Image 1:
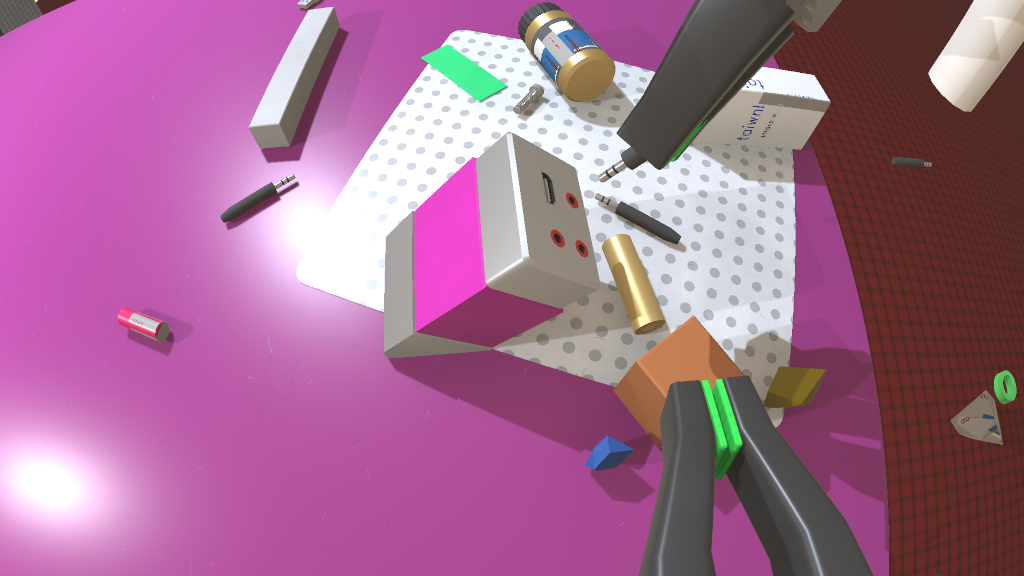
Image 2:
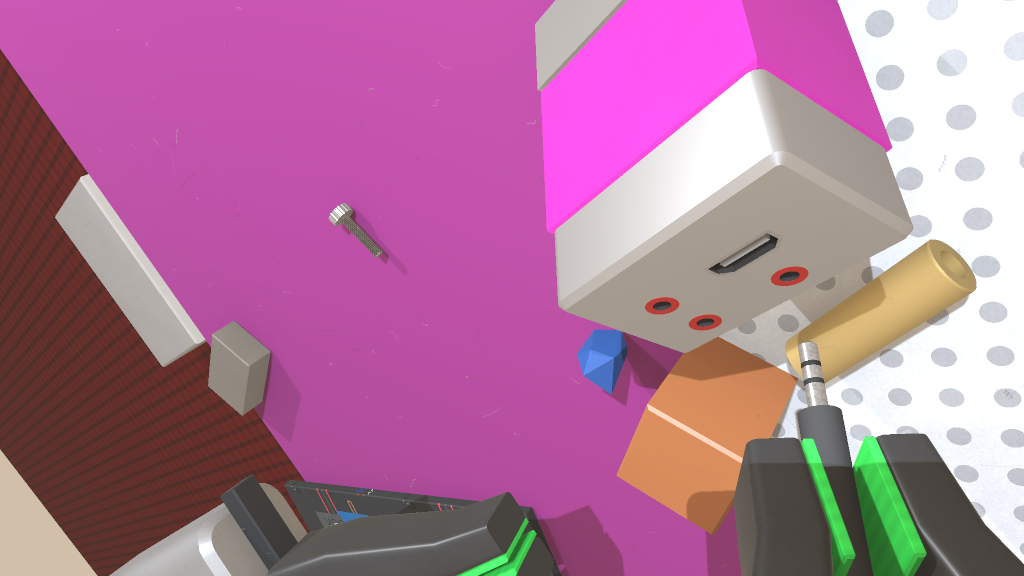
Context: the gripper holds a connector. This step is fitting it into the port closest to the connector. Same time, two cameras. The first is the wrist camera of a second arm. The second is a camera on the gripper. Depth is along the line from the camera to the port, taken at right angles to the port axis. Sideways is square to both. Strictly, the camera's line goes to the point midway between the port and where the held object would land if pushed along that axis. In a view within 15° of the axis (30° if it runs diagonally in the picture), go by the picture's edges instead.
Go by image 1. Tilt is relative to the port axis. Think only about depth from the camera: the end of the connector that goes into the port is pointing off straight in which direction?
Away from the camera

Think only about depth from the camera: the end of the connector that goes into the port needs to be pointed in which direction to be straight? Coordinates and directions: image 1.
Toward the camera

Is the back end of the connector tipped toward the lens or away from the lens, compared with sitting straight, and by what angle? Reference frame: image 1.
Toward the lens, 4°

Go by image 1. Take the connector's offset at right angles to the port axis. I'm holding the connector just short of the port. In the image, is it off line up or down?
up
